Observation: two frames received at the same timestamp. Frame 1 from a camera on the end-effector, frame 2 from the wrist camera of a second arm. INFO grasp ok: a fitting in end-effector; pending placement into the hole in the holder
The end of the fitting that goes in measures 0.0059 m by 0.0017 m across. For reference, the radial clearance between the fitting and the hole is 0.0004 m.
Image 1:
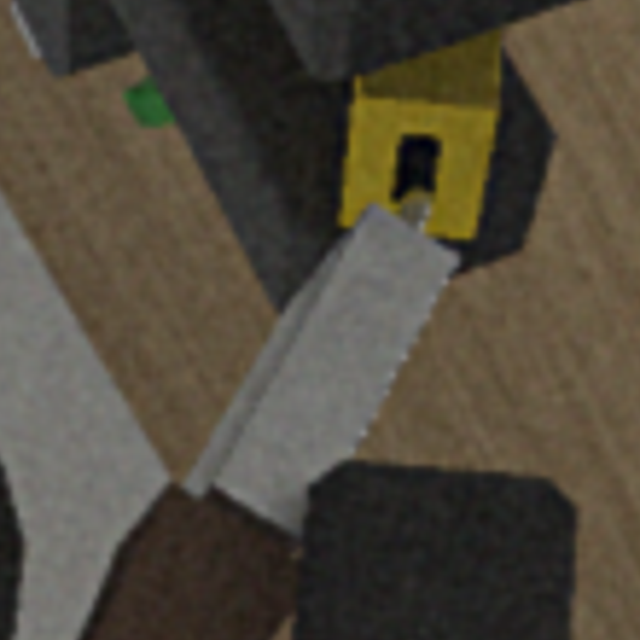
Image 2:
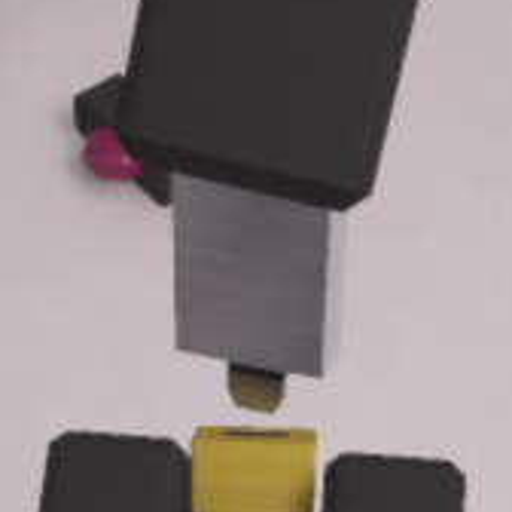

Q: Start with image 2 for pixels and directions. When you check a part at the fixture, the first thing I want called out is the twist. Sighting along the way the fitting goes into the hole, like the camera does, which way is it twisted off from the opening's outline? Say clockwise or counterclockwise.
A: clockwise

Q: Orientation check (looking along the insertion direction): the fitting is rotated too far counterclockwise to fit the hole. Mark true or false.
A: False

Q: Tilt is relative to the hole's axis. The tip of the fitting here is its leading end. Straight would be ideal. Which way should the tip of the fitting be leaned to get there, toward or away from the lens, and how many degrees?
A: Toward the lens, 20°

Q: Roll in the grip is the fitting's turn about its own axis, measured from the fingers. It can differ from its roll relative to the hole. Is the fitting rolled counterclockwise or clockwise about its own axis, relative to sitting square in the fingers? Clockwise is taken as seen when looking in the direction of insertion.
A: Clockwise

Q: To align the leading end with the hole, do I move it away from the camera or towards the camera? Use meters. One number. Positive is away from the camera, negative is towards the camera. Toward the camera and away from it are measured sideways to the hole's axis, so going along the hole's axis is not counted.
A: 0.000

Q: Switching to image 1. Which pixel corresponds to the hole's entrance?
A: (415, 170)

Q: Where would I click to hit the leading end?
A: (411, 207)

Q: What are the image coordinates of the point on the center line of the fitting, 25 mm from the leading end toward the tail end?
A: (217, 554)

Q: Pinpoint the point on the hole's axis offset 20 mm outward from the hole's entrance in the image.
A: (389, 467)

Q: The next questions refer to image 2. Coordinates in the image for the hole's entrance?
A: (255, 434)

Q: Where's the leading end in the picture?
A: (256, 408)

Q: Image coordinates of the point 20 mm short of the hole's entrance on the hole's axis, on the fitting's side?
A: (259, 228)

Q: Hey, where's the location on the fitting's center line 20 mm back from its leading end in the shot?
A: (260, 213)

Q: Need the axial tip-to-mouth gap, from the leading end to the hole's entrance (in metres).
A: 0.003 m

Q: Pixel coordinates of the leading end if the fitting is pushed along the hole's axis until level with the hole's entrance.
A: (256, 434)

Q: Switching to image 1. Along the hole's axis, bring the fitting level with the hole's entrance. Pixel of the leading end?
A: (414, 171)

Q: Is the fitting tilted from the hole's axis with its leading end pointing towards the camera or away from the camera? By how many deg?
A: 0°
